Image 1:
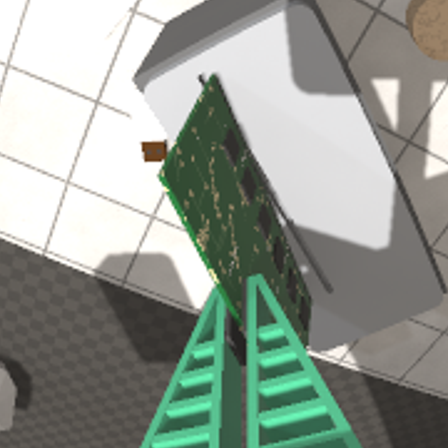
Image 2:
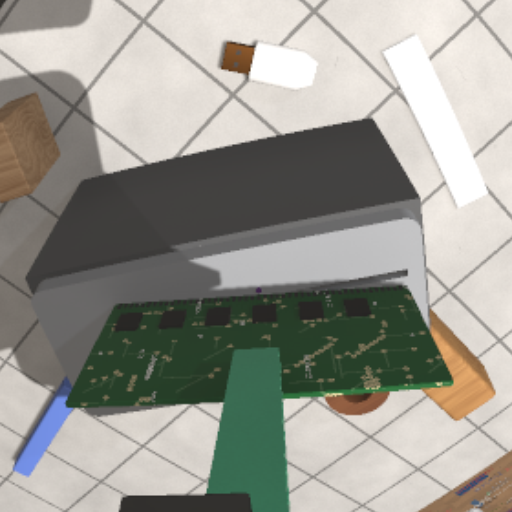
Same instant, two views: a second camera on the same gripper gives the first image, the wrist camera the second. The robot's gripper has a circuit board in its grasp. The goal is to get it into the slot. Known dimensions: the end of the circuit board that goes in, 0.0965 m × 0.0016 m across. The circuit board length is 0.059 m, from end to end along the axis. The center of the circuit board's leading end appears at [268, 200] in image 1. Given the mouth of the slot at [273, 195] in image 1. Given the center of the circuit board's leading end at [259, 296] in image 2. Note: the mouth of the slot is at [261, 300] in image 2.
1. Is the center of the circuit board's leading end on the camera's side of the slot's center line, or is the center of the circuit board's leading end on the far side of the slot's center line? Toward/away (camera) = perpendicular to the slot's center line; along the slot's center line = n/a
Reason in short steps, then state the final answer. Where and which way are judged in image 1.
Image 1: leading end at [268, 200], slot at [273, 195]
Image 2: leading end at [259, 296], slot at [261, 300]
Let g be the gap along the axis, d the offset away from image 1's camera, and s the offset to the right in image 1
s ≈ -2.0 mm
In image 1 it looks 1.4 mm out along the axis: 0.5 g + 0.87 d + 0.01 s = 1.4
In image 2 it looks -1.2 mm out along the axis: 0.56 g - 0.19 d + 0.81 s = -1.2
Solving: g = 1.1 mm, d = 1.0 mm
Final answer: far side

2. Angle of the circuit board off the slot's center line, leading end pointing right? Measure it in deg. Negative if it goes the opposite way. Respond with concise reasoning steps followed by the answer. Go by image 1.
Leading end at [268, 200]
50 mm back along its center line: [246, 303]
If it were straight, that would be at [273, 294]
The difference has a component of 27.7 px left
At about 3.71 px/mm, that's 27.7 / 3.71 = 7.5 mm
Its back end leans asin(7.5 / 50) = 9° that way, so its leading end points right
Final answer: +9

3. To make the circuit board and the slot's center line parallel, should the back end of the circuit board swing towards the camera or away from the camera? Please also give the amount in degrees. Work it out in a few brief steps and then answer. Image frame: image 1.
Leading end at [268, 200]
50 mm back along its center line: [246, 303]
If it were straight, that would be at [273, 294]
The difference has a component of 8.8 px away from the camera
At about 2.83 px/mm, that's 8.8 / 2.83 = 3.1 mm
Its back end leans asin(3.1 / 50) = 4° that way, so its leading end points towards the camera
Final answer: towards, 4 degrees

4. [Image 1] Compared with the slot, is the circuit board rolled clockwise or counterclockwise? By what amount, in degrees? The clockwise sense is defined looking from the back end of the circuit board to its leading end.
clockwise, 8 degrees
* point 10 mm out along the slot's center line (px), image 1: [274, 210]
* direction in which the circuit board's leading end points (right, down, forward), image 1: [0.15, -0.59, 0.79]
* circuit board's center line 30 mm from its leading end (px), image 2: [258, 340]
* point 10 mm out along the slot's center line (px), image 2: [262, 317]
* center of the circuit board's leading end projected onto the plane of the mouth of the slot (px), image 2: [259, 294]
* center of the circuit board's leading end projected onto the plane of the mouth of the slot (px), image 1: [268, 198]

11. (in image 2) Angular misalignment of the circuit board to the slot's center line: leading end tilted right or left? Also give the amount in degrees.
right, 1 degree

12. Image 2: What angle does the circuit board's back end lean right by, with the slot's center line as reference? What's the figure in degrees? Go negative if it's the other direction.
-1
